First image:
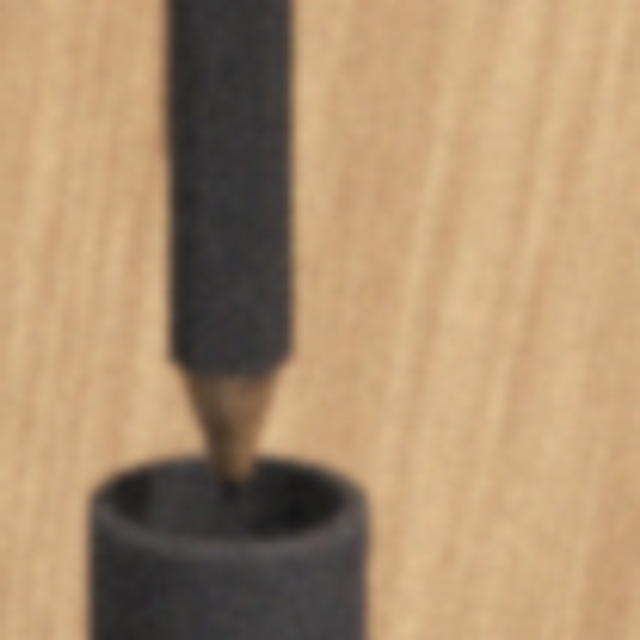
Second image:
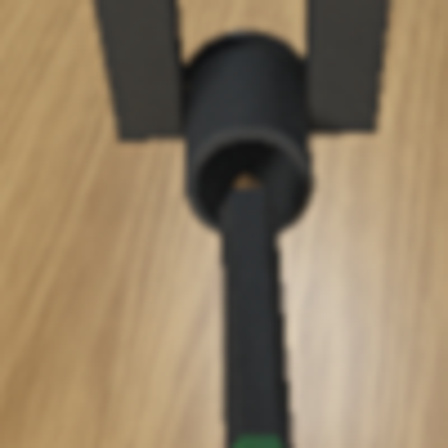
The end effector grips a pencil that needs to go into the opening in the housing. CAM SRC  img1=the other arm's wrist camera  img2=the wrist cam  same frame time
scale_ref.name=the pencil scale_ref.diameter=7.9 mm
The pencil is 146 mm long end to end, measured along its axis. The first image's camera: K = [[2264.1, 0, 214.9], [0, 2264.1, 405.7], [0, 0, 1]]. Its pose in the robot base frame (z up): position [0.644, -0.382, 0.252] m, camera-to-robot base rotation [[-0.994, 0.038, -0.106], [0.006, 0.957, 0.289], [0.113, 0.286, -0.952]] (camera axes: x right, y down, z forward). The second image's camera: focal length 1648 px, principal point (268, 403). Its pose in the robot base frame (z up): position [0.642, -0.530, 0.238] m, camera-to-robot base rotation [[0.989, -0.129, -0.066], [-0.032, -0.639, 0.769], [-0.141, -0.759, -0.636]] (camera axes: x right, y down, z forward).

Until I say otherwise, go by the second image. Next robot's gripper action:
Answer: It's lined up and straight, so slide it straight in.
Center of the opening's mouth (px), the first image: (228, 497)
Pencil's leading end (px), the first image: (231, 506)
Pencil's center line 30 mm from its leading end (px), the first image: (229, 34)
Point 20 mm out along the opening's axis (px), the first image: (228, 193)
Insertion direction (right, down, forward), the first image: [0.00, 0.95, 0.32]
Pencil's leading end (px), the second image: (247, 174)
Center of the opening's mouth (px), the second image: (249, 187)
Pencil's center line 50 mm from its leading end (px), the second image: (256, 393)
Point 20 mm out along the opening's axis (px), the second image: (252, 265)
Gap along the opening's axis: 0.2 mm
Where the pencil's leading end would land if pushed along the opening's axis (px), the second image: (247, 174)
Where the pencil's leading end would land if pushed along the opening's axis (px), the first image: (231, 508)

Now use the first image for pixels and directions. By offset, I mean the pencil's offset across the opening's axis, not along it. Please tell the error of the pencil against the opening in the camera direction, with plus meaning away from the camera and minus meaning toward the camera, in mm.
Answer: -2.0 mm

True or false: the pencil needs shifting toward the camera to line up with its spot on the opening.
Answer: False
